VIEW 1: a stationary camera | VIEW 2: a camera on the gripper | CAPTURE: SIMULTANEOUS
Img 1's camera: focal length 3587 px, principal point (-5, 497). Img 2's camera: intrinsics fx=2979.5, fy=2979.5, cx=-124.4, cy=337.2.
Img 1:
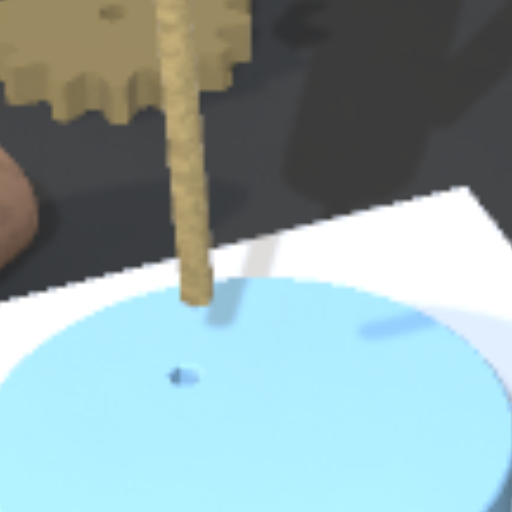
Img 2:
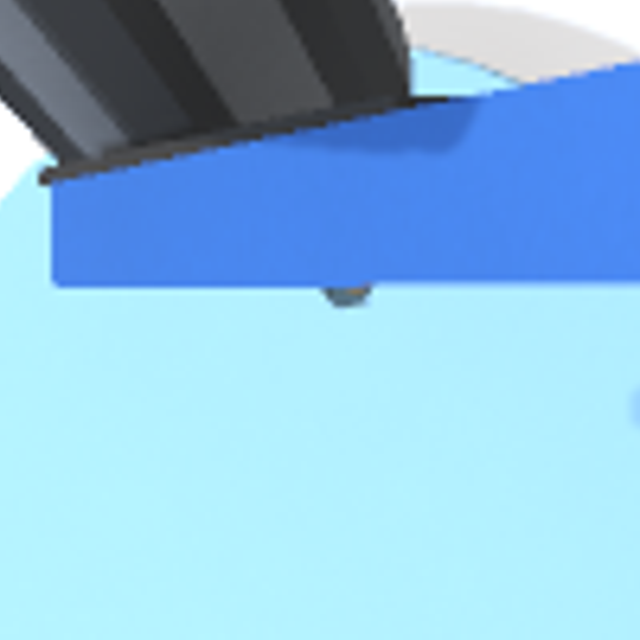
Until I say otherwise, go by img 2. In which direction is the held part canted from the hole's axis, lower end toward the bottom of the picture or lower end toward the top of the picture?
down

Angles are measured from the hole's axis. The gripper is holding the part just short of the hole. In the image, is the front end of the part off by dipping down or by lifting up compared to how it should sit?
down

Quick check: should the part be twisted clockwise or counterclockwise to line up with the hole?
clockwise
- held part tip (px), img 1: (198, 300)
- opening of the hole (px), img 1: (185, 375)
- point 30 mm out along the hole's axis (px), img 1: (173, 192)
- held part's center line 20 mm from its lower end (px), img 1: (187, 173)
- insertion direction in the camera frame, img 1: [0.08, 0.78, 0.62]
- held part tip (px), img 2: (356, 268)
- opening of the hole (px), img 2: (348, 281)
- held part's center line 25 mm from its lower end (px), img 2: (312, 197)
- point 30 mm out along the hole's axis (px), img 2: (294, 215)
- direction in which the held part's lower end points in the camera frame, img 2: [0.28, 0.18, 0.94]
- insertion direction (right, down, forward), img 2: [0.28, 0.15, 0.95]
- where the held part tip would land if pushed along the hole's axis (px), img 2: (374, 292)
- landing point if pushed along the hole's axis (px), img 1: (202, 371)

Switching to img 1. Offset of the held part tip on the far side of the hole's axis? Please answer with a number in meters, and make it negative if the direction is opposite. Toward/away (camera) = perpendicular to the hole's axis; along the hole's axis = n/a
0.001
